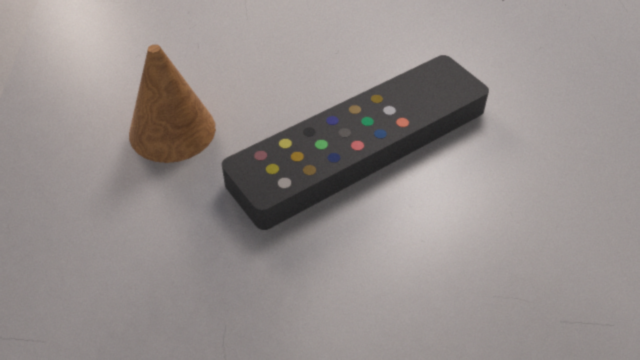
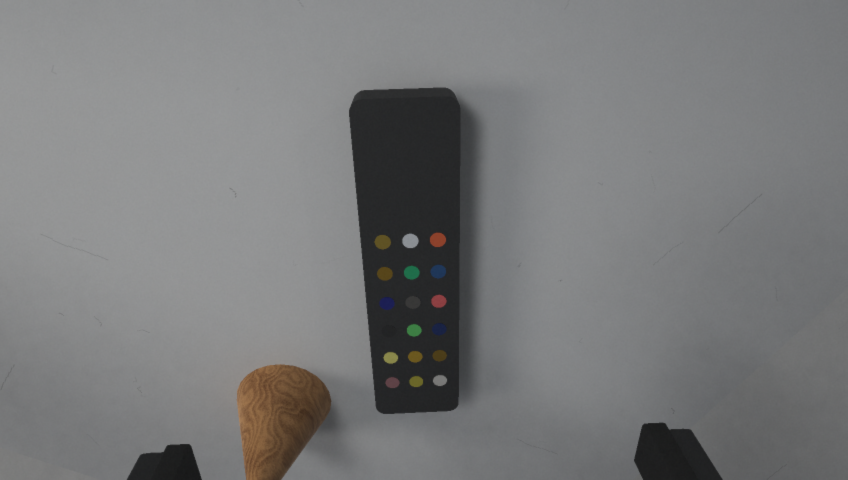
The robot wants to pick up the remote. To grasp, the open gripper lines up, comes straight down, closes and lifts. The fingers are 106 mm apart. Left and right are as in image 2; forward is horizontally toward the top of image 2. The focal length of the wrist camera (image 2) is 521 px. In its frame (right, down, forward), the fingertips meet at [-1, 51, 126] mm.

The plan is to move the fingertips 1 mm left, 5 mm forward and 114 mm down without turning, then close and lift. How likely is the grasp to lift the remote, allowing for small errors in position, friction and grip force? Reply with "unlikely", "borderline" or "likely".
borderline
